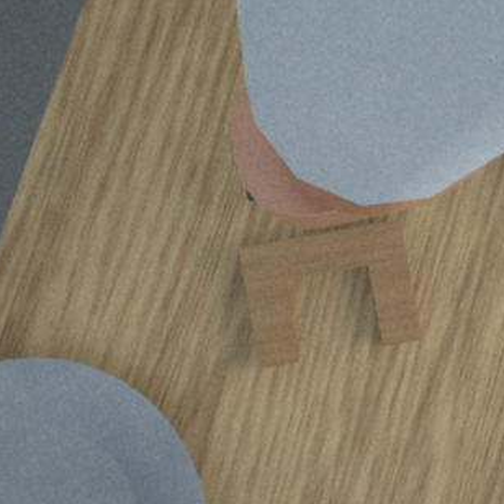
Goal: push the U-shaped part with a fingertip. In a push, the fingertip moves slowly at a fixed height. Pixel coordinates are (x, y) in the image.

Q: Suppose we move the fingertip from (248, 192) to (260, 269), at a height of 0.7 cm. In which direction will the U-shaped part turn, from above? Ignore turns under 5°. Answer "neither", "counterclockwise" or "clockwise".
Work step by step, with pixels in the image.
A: In the image, it goes mostly down.
The center of mass is at (328, 282).
The push's line passes left of the center of mass.
Pushing down, left of the center of mass, turns it counterclockwise.
Answer: counterclockwise
